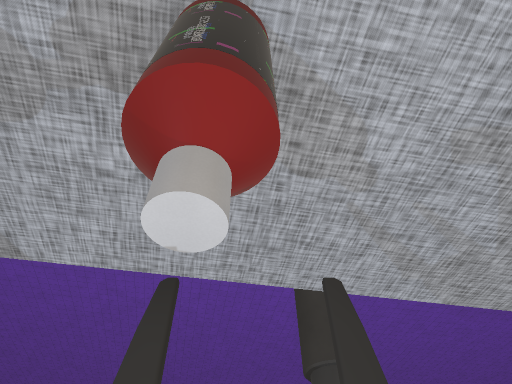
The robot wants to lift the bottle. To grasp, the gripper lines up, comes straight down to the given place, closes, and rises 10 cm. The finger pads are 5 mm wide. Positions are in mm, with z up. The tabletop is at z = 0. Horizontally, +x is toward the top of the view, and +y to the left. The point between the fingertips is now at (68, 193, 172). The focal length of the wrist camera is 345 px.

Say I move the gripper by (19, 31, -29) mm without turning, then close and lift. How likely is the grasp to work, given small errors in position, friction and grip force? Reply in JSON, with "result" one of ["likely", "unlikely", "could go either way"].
{"result": "could go either way"}

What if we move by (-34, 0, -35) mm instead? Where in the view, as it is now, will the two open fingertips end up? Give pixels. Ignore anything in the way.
(200, 261) and (302, 261)

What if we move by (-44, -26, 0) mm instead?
(253, 340) and (369, 339)

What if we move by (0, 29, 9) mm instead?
(88, 304) and (241, 304)

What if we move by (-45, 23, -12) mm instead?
(147, 316) and (256, 315)

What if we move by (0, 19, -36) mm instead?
(147, 212) and (265, 212)

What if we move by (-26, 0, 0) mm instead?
(188, 319) and (314, 319)

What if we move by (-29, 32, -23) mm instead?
(127, 275) and (238, 275)

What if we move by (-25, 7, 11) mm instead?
(164, 345) and (300, 344)
